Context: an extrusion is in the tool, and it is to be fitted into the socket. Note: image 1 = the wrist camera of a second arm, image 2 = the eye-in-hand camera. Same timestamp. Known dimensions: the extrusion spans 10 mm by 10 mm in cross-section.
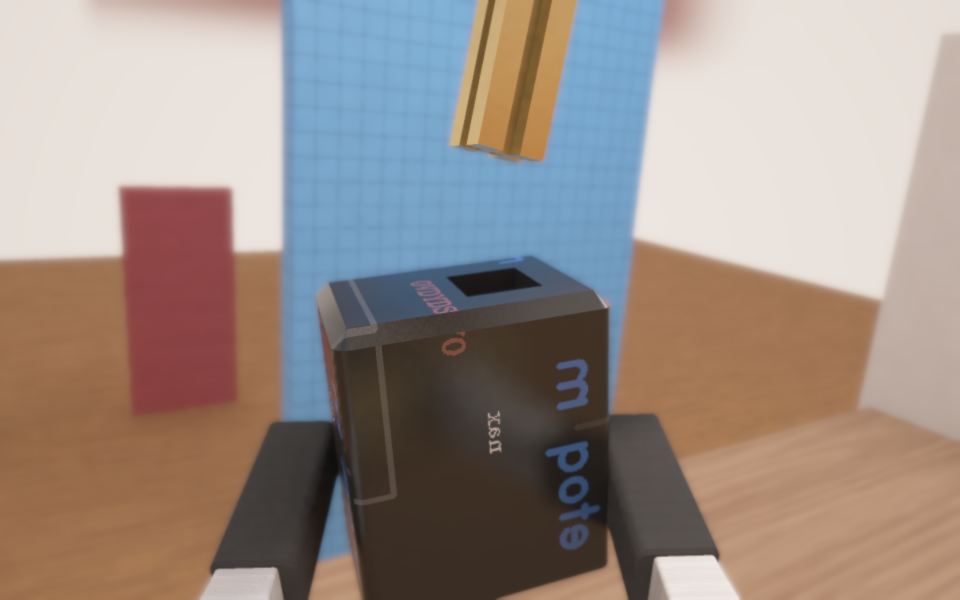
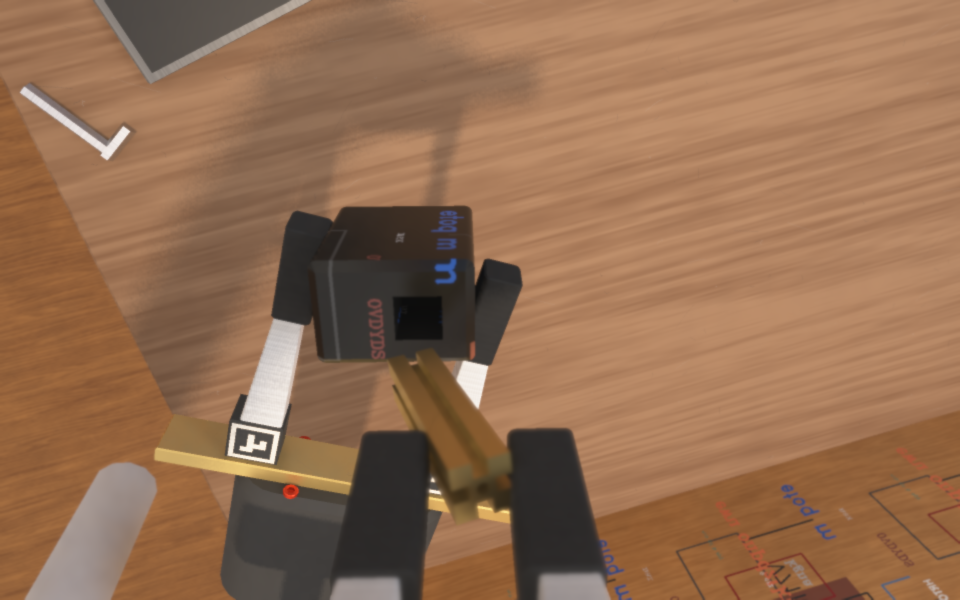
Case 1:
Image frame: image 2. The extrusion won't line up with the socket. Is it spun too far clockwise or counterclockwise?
It's spun 6° too far counterclockwise.
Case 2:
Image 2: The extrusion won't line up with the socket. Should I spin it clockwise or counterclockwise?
Spin it 6° clockwise.
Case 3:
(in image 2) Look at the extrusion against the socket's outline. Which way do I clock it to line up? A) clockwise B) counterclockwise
A
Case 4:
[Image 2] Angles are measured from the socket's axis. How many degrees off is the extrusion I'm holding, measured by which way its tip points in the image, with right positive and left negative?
-16°
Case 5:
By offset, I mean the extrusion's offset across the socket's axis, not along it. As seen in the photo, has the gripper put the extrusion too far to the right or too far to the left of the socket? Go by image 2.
It has put it too far to the right.
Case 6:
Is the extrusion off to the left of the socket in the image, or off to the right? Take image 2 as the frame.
It's off to the right.
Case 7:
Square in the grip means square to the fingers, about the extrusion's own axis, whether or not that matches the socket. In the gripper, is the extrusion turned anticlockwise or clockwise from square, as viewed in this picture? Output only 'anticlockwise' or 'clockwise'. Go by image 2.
anticlockwise
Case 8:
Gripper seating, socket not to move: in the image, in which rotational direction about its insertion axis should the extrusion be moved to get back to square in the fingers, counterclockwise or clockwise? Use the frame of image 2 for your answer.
Clockwise
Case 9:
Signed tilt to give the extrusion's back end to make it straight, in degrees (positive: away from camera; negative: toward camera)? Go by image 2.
+10°
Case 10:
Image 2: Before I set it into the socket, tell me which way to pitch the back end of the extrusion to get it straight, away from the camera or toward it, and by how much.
Away from the camera by 10°
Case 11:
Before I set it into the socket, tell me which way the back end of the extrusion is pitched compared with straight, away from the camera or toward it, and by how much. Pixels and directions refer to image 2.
Toward the camera by 10°
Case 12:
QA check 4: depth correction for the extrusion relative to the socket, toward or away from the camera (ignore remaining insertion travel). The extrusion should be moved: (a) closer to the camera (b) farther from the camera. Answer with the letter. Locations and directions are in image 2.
a
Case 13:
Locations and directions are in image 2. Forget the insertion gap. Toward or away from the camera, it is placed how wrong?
Too far away from the camera
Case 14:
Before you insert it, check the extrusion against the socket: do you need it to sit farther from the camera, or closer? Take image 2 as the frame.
Closer
